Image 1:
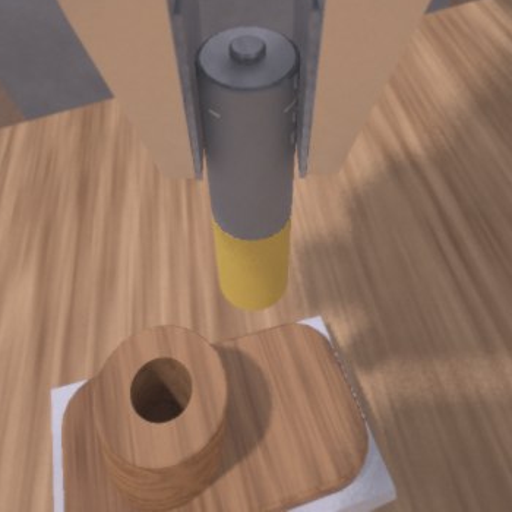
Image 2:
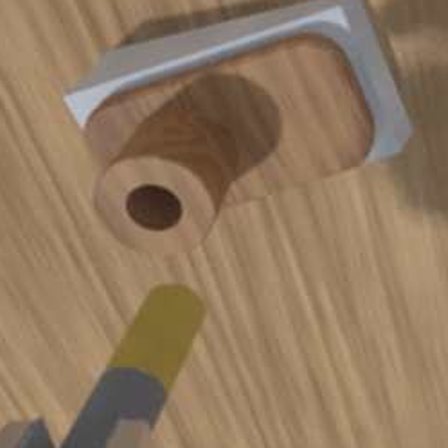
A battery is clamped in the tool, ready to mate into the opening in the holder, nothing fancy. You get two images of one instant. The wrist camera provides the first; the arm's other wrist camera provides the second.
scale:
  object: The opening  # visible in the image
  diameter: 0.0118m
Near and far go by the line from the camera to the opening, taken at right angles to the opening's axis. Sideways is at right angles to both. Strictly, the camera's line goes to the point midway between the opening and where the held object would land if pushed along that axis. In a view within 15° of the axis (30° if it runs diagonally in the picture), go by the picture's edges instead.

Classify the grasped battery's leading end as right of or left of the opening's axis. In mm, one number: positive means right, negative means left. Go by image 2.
12.0
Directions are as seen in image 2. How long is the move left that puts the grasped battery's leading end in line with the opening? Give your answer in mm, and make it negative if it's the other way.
12.0
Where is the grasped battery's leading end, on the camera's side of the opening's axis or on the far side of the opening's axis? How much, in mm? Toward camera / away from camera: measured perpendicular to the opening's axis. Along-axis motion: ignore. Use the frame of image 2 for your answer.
9.0 mm to the camera's side
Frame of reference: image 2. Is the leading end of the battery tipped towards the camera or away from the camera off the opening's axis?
towards
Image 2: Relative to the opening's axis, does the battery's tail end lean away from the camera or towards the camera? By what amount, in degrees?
6.3° away
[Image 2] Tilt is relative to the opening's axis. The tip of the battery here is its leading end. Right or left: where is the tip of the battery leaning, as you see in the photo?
right
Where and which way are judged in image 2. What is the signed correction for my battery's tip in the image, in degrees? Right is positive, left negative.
-2.2°
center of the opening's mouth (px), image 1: [161, 388]
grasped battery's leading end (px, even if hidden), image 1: [253, 278]
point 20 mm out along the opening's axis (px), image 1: [158, 335]
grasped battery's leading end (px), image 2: [177, 304]
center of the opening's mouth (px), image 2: [154, 208]
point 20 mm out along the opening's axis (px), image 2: [122, 262]
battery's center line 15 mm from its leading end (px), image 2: [143, 370]
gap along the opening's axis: 35.7 mm
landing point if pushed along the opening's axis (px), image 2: [223, 199]
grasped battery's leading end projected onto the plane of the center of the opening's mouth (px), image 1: [239, 383]
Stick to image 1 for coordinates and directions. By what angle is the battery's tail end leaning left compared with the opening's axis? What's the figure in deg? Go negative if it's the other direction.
5.2
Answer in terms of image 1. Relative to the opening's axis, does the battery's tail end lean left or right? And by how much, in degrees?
5.2° left
